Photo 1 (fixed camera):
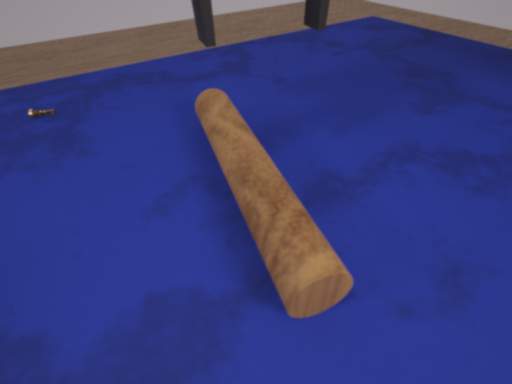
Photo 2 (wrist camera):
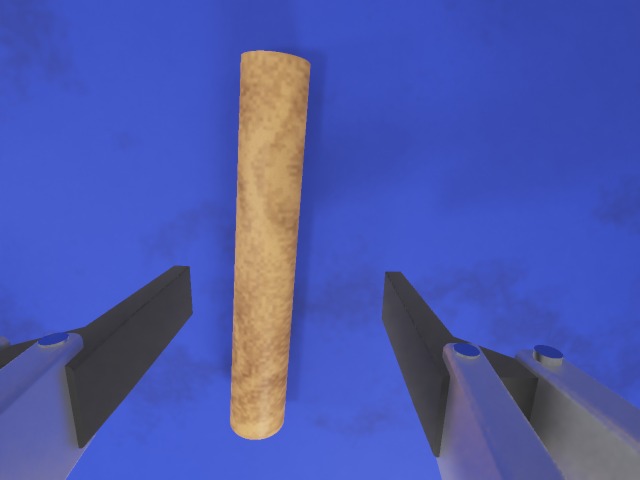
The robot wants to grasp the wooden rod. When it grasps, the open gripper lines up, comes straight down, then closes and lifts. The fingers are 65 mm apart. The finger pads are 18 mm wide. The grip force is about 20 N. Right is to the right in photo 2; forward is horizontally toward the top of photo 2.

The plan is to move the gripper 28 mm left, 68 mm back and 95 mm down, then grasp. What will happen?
It's held firmly, and lifts cleanly.

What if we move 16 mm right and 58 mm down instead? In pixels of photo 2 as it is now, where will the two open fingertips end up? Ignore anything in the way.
(265, 246) and (395, 249)

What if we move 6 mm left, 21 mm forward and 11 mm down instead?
(179, 224) and (362, 229)
